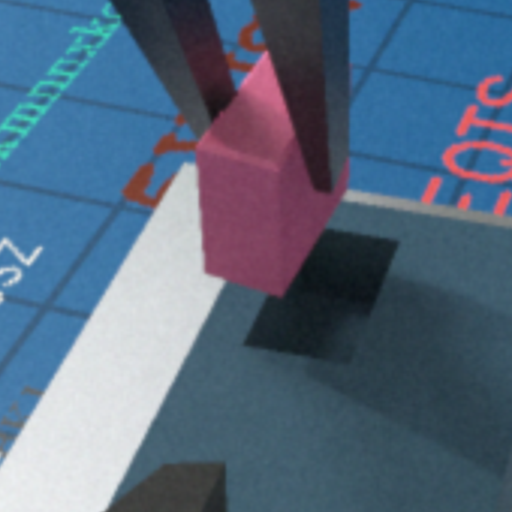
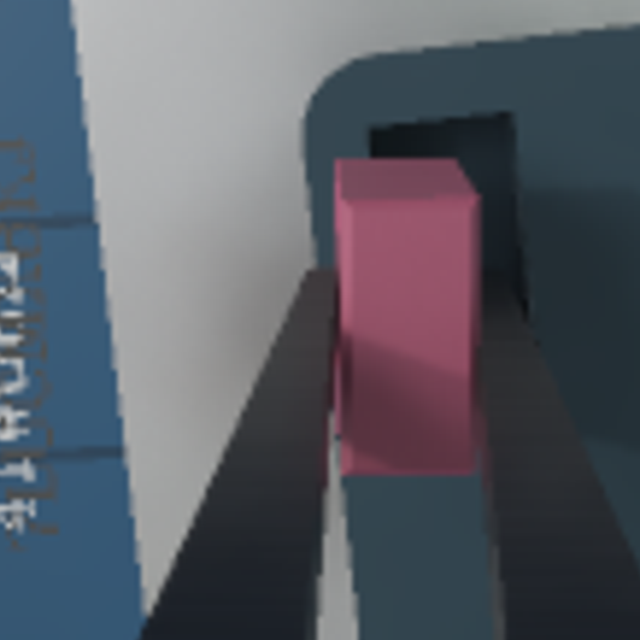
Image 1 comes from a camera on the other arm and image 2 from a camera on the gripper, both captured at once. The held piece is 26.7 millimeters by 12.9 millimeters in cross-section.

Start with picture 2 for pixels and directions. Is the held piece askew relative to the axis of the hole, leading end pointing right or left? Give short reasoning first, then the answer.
Leading end at (394, 277)
20 mm back along its center line: (405, 321)
If it were straight, that would be at (393, 307)
The difference has a component of 12.7 px right
At about 10.18 px/mm, that's 12.7 / 10.18 = 1.2 mm
Its rear end leans asin(1.2 / 20) = 3° that way, so its leading end points left
=> Left
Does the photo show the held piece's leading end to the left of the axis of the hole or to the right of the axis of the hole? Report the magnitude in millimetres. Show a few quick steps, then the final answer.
Leading end at (394, 277), hole at (454, 251)
Gap along the axis ≈ 11.0 mm
Pushed straight in, it lands at (395, 262)
Its miss has a component of 59.4 px left
Scale that way ≈ 8.52 px/mm
Offset = 59.4 / 8.52 = 7.0 mm
=> Left, 7.0 mm
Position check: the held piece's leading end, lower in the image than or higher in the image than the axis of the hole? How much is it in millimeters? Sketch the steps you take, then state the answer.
Leading end at (394, 277), hole at (454, 251)
Gap along the axis ≈ 11.0 mm
Pushed straight in, it lands at (395, 262)
Its miss has a component of 11.5 px toward the bottom of the picture
Scale that way ≈ 8.48 px/mm
Offset = 11.5 / 8.48 = 1.4 mm
=> Lower, 1.4 mm
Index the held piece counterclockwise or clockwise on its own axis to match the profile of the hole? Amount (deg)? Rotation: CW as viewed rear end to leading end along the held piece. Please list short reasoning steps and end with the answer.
Across its leading end, its midline runs from (343, 277) to (444, 276)
Matched to the hole, that would run from (344, 283) to (444, 270)
So it's rolled about 6° clockwise
=> Counterclockwise, 6°
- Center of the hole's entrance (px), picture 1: (324, 291)
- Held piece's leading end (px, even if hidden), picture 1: (278, 233)
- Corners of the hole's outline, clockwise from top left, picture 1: (301, 224), (400, 240), (349, 364), (242, 345)
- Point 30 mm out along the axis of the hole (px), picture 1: (318, 141)
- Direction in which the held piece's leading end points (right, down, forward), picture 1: [-0.07, 0.70, 0.71]
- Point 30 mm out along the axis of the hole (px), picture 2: (463, 292)
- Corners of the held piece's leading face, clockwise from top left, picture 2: (343, 165), (445, 164), (444, 386), (344, 388)
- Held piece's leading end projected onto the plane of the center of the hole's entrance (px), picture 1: (281, 286)
